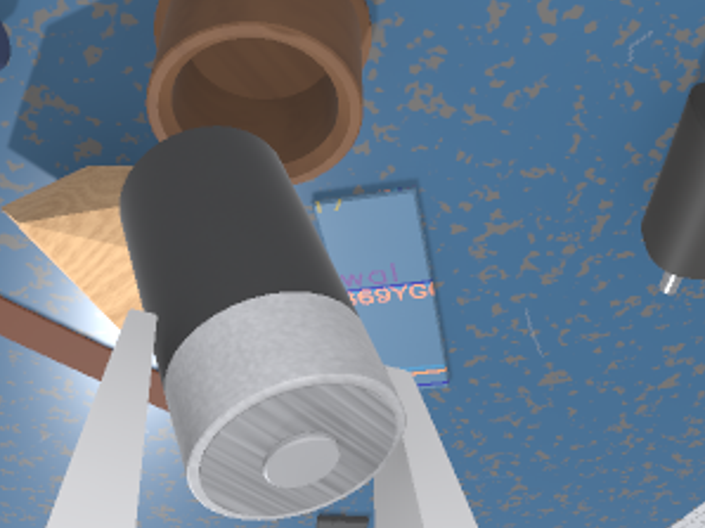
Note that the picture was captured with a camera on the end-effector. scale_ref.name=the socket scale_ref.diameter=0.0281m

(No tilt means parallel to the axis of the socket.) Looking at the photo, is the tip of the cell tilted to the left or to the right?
To the left.
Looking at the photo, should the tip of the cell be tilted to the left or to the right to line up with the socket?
To the right.
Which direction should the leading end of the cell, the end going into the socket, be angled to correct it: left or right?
right
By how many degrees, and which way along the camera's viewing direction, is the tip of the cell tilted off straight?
11° away from the camera
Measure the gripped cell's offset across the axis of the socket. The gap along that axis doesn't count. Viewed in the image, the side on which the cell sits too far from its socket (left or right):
Left
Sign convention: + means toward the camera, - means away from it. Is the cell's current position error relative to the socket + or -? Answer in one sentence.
The error is -.
